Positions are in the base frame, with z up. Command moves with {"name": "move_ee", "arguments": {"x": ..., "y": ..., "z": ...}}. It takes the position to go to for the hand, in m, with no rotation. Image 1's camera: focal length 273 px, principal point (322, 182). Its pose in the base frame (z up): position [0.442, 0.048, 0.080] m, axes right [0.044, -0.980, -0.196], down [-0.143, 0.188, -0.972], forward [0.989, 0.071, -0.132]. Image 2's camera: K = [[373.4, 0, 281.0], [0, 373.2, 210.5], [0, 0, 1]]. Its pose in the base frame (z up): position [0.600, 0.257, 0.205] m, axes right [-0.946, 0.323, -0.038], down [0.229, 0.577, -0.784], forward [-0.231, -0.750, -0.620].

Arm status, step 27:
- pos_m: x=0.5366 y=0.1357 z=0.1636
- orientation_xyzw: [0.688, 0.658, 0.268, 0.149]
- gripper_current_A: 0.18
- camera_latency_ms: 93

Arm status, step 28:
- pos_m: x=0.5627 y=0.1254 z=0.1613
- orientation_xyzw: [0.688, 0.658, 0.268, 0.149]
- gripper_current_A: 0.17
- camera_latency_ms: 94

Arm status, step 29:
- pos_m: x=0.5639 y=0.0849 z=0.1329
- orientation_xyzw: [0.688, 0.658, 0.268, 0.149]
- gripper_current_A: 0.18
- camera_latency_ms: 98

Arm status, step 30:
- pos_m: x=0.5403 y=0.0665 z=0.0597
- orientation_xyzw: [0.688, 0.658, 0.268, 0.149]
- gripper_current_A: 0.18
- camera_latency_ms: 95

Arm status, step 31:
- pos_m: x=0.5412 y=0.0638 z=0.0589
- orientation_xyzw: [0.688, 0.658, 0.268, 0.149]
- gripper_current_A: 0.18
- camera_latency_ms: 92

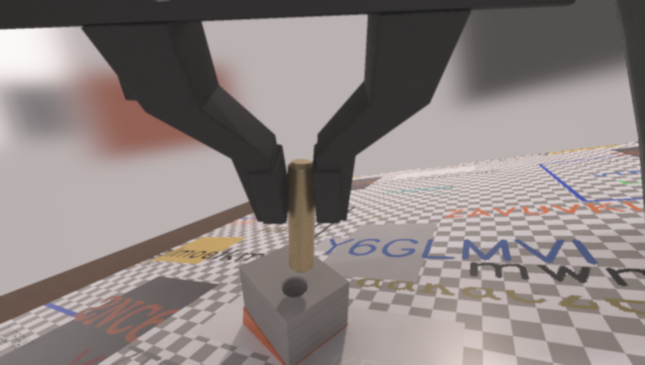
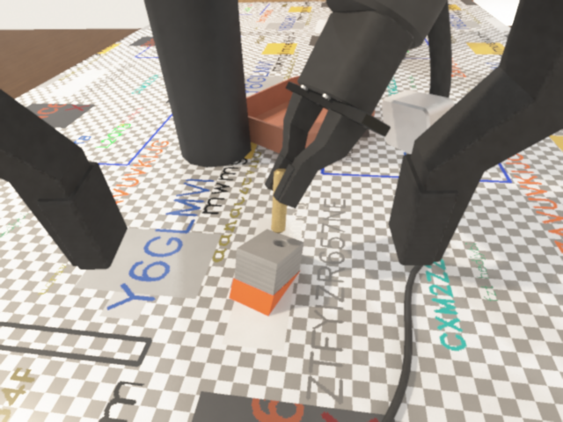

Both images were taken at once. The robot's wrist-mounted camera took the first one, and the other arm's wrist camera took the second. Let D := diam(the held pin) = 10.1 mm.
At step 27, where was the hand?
x=0.5366 y=0.1357 z=0.1636
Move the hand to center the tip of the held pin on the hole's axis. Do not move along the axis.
{"name": "move_ee", "arguments": {"x": 0.5390, "y": 0.0665, "z": 0.0590}}
